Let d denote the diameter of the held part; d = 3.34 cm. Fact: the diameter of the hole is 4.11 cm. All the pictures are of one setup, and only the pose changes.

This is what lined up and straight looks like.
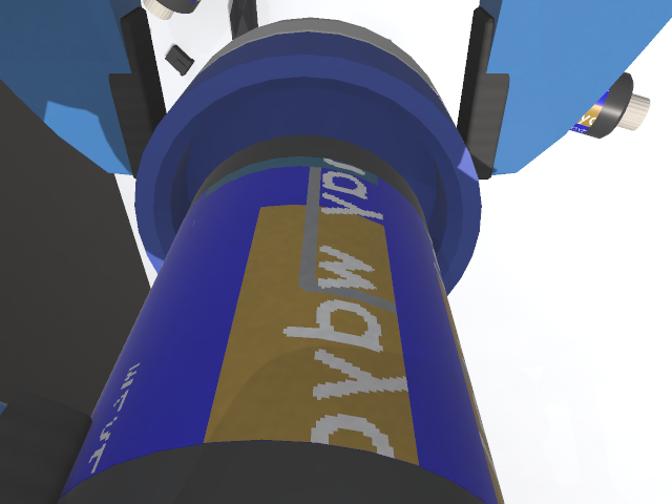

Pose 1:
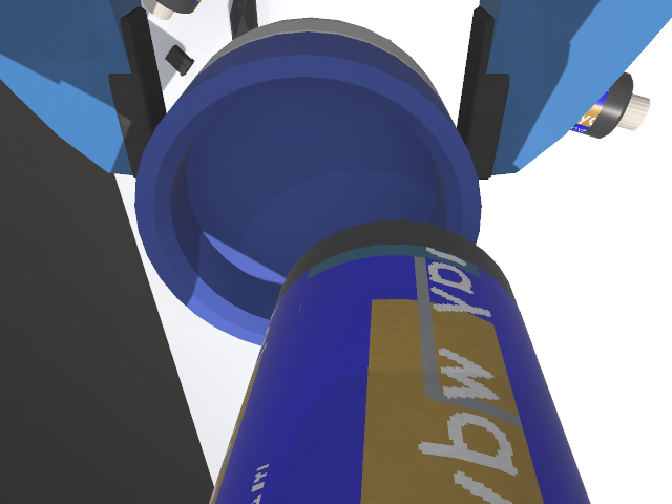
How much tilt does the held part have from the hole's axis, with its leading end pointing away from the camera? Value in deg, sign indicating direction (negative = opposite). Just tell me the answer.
+5
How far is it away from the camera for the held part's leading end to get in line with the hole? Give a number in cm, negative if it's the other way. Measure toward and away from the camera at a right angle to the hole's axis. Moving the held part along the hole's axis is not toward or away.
-0.99
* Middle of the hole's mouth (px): [309, 231]
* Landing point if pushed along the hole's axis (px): [388, 282]
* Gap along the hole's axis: 0.85 cm

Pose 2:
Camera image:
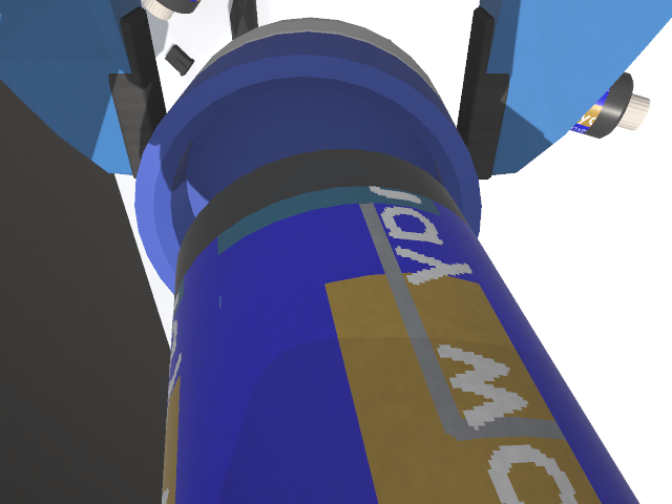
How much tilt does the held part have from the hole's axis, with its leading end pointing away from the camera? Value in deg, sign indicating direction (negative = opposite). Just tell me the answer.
-6
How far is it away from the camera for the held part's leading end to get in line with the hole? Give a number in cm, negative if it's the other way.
+0.48
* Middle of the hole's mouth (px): [309, 231]
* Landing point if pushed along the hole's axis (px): [325, 204]
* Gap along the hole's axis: 1.45 cm

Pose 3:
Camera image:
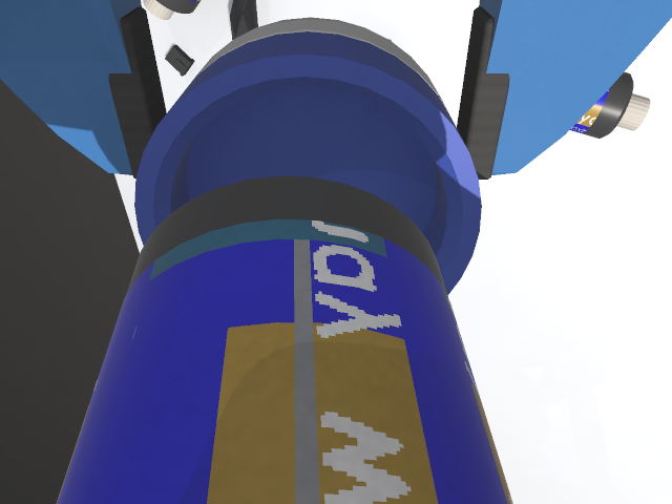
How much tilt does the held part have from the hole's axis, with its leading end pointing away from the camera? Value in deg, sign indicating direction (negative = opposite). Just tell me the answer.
-7
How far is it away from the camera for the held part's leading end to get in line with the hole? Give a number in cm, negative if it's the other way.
+0.34
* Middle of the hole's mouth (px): [309, 231]
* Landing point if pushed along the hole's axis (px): [299, 211]
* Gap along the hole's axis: 1.79 cm

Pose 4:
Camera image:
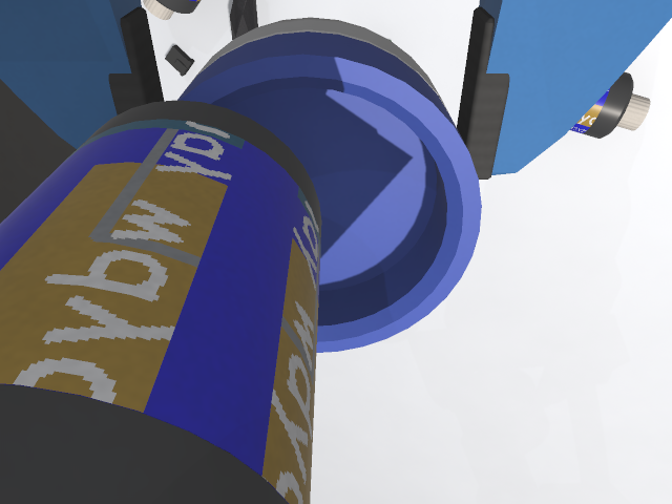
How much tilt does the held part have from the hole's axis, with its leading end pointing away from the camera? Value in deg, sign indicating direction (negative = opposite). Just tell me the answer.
0
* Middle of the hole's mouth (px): [309, 231]
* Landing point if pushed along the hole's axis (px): [205, 207]
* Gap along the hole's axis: 0.19 cm

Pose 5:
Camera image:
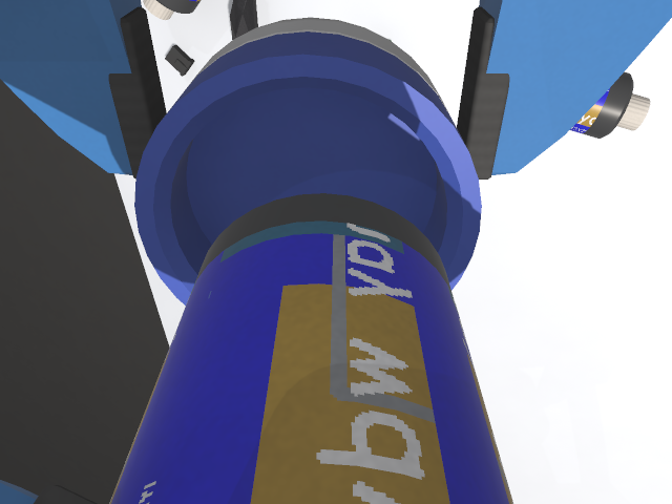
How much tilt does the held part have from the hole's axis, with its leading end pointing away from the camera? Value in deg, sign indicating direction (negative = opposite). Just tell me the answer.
+1
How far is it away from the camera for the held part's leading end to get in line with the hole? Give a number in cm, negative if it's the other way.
-0.43
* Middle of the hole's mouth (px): [309, 231]
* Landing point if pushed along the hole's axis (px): [325, 256]
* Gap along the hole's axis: 0.91 cm

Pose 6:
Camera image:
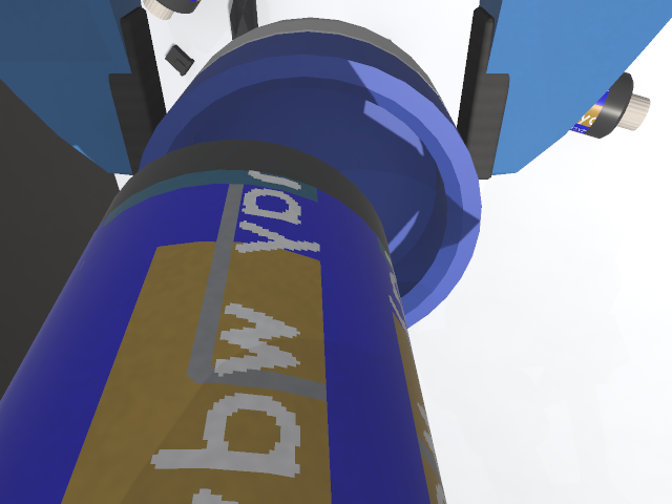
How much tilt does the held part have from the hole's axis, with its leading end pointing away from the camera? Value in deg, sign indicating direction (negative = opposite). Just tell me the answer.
-2
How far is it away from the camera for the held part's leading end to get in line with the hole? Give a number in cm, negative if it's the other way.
+0.29
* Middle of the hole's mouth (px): [309, 231]
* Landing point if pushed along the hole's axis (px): [262, 207]
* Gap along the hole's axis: 1.28 cm

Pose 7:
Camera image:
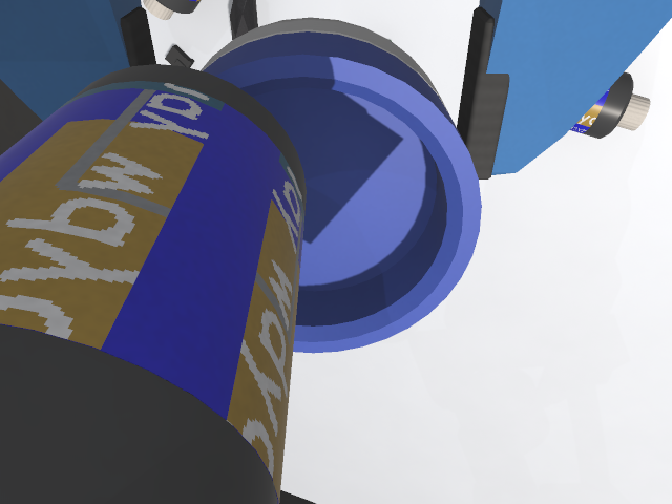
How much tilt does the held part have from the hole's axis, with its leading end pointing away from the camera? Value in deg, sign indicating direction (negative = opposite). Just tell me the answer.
-1
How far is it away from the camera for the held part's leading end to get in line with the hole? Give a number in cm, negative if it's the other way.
+0.22
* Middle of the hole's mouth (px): [309, 231]
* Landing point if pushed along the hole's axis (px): [186, 183]
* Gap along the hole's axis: 0.04 cm
